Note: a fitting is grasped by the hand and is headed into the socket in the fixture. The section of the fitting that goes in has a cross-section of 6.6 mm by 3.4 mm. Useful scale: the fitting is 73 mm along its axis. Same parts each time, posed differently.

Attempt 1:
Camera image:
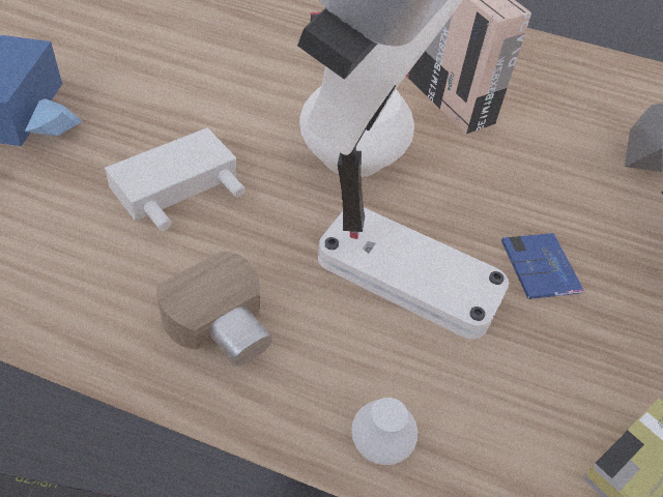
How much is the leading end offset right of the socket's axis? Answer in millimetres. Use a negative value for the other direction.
-6.3

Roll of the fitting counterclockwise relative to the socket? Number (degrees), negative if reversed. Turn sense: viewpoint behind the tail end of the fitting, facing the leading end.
21

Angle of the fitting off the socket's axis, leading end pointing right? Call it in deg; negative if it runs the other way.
9

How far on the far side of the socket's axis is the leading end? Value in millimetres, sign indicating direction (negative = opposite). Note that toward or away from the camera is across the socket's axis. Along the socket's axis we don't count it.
2.5

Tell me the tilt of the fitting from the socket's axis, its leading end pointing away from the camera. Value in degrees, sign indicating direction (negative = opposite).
0
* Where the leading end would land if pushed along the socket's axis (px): (353, 239)

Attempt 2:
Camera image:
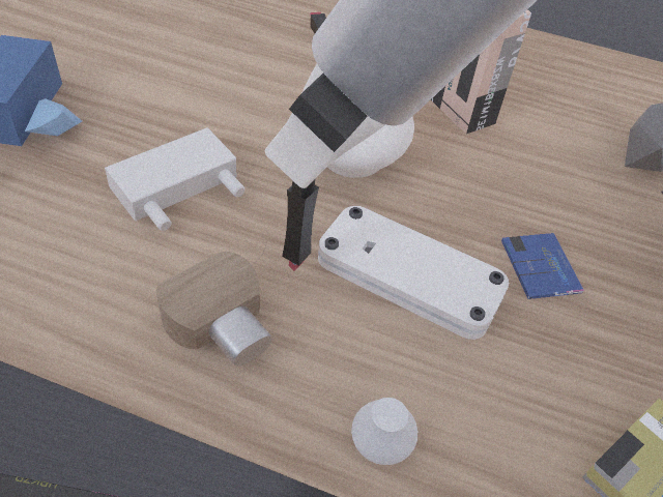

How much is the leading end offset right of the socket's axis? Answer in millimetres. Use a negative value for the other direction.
-27.9

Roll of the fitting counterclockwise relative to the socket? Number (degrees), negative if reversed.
-4

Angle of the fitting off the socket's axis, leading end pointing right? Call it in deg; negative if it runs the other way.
-2

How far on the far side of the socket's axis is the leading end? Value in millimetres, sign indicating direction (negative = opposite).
-14.8

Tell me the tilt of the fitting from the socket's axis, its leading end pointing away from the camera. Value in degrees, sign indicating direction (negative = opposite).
-3
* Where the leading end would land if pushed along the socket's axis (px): (295, 266)

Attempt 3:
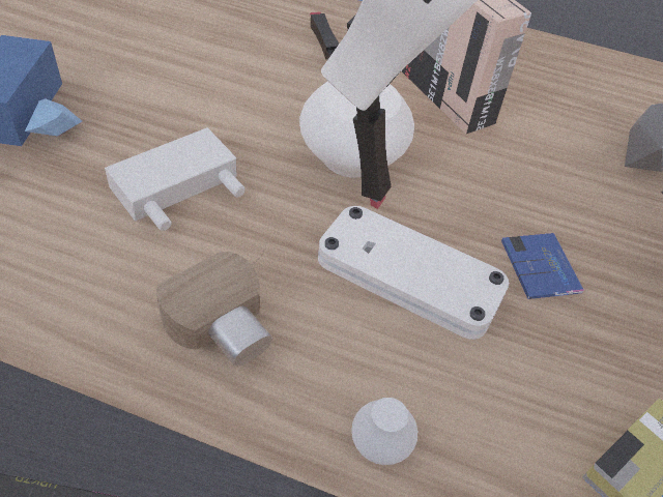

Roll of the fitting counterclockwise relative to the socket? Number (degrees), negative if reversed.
0

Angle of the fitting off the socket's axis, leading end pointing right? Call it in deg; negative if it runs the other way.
11

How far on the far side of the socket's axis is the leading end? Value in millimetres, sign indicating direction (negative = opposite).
-3.9

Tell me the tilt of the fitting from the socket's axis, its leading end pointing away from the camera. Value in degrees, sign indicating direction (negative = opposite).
0
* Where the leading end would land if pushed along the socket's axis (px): (368, 254)

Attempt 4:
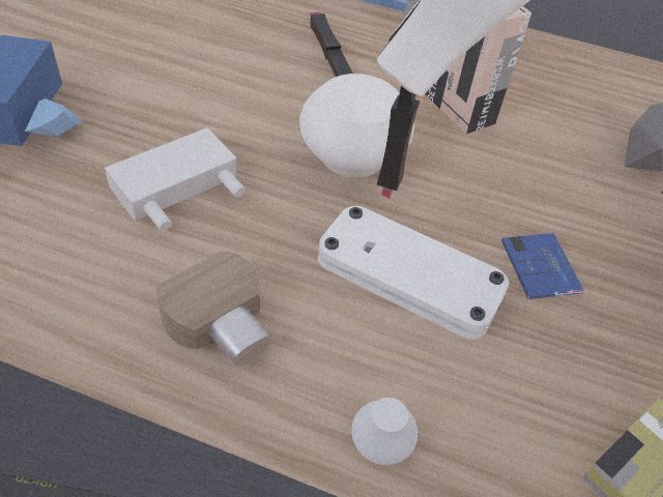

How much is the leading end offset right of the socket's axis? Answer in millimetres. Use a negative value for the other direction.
3.4

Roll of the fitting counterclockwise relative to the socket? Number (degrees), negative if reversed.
9

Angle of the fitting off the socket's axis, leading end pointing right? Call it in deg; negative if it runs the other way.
-1

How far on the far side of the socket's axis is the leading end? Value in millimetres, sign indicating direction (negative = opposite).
2.8

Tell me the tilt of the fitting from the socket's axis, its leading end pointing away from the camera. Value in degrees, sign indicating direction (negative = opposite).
-2
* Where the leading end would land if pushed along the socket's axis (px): (377, 243)

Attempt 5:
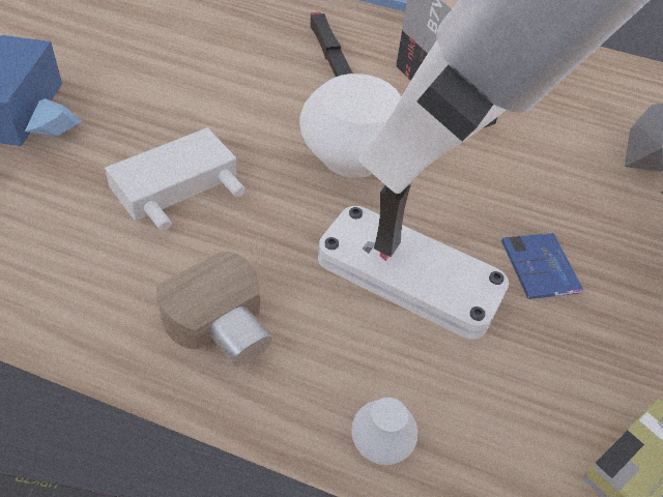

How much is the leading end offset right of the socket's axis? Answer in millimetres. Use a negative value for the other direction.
7.4

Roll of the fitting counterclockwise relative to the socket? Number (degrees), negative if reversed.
-1

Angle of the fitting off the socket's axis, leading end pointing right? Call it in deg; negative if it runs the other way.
2

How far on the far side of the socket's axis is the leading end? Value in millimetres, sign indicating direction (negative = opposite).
-2.7

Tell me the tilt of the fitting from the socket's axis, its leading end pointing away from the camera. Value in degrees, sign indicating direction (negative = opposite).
5
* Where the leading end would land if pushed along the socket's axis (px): (385, 254)

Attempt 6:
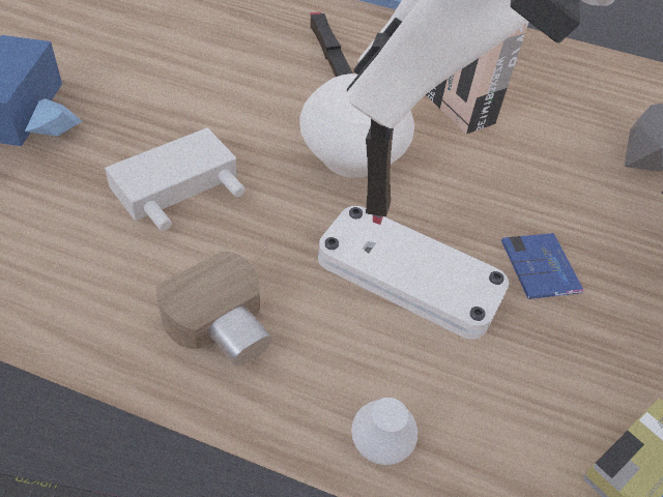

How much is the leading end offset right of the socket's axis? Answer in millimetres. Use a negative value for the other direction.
1.7

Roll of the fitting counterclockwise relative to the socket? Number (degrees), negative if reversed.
15

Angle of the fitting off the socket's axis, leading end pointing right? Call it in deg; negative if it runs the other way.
7

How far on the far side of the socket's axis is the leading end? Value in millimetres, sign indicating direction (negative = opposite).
-5.0

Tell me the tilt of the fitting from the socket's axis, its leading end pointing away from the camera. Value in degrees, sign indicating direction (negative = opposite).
-2
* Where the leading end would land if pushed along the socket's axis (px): (371, 256)

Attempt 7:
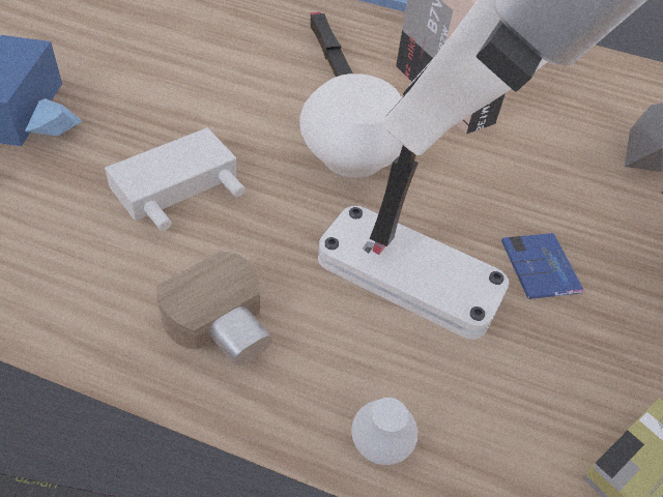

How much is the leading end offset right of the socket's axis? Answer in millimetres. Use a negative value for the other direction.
4.0

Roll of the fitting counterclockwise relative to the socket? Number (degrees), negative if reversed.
3

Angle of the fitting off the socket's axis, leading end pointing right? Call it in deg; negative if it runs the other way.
-6

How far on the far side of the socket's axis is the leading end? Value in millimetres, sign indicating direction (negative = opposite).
-2.7

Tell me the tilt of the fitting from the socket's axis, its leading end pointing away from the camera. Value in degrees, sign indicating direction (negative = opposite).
-17
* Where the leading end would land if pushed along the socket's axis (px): (377, 253)

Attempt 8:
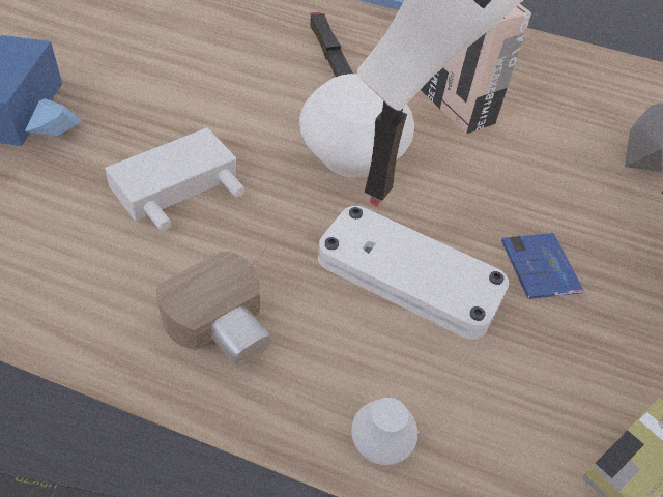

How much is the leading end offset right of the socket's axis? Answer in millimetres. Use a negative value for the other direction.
0.0

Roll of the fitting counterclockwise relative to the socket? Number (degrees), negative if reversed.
0

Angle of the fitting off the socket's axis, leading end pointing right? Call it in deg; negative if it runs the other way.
0

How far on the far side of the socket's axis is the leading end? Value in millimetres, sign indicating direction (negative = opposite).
0.0

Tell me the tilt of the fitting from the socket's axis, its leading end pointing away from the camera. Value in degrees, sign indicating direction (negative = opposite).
0
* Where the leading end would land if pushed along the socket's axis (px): (368, 246)
